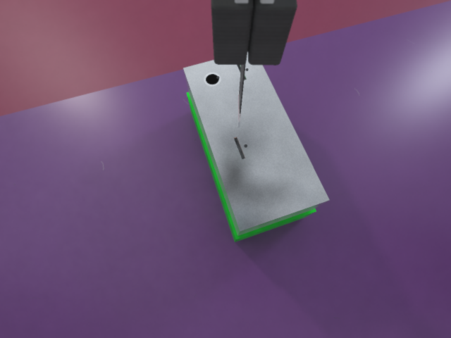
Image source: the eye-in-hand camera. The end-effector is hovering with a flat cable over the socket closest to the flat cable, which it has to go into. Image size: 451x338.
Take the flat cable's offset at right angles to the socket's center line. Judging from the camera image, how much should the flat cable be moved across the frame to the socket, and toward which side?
2 mm toward the right
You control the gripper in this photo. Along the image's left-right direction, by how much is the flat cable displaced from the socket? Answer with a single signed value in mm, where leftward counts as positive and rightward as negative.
+2 mm
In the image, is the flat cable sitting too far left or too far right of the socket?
Left
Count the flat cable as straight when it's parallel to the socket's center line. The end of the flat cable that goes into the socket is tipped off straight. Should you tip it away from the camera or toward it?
away
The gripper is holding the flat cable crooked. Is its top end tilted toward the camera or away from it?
away
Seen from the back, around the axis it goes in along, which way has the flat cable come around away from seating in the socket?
Clockwise
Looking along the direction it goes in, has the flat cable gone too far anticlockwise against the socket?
No
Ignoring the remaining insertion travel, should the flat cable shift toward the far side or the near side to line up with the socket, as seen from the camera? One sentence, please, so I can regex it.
It should shift toward the near side.
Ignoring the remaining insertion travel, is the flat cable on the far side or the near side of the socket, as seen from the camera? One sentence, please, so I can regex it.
It is on the far side.
